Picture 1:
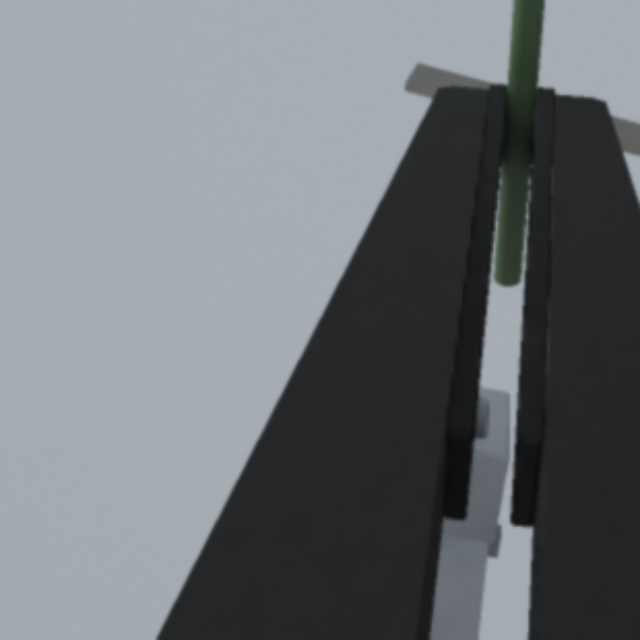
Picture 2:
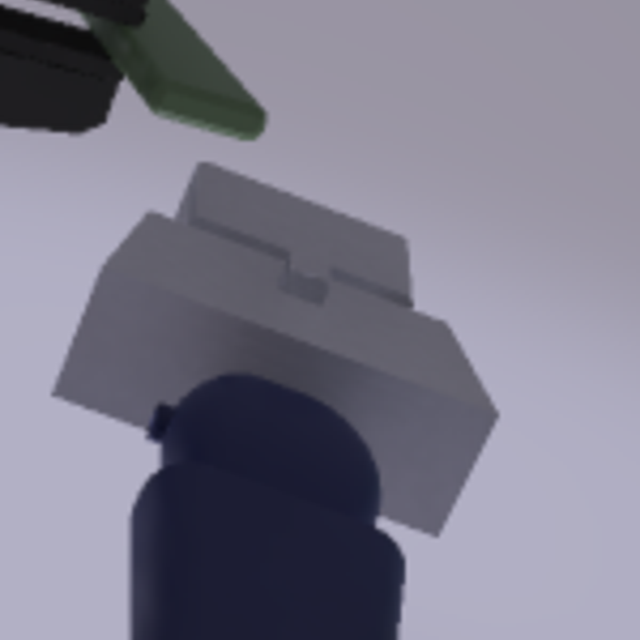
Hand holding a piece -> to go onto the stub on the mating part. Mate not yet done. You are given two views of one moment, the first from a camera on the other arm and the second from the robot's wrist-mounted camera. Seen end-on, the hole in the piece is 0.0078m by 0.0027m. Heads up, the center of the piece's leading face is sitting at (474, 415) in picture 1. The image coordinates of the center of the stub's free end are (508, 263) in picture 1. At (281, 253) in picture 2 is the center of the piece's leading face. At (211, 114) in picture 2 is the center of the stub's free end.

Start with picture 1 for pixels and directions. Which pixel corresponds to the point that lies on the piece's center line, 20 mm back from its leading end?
(439, 610)
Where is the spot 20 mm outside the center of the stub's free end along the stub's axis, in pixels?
(494, 439)
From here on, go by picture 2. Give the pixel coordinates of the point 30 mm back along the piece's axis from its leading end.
(268, 522)
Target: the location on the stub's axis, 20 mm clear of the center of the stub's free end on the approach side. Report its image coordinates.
(311, 238)
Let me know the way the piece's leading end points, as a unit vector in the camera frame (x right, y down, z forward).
[0.07, -0.47, 0.88]
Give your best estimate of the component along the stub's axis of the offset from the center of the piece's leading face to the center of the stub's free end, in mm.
17 mm
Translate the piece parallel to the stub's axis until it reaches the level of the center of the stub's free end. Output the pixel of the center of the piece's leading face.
(198, 145)
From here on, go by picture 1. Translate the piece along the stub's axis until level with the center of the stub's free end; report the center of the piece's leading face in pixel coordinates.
(484, 261)
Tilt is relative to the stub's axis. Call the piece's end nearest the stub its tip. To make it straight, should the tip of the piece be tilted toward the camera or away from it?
The tip should be tilted 16° toward the camera.
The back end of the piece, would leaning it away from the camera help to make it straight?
Yes
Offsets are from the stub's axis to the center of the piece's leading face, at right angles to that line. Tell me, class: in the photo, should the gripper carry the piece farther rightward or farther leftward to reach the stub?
It should carry it farther rightward.
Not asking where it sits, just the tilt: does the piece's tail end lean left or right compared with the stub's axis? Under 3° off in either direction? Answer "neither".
Left
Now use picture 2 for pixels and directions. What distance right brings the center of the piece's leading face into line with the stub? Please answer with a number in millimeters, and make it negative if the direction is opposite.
+1
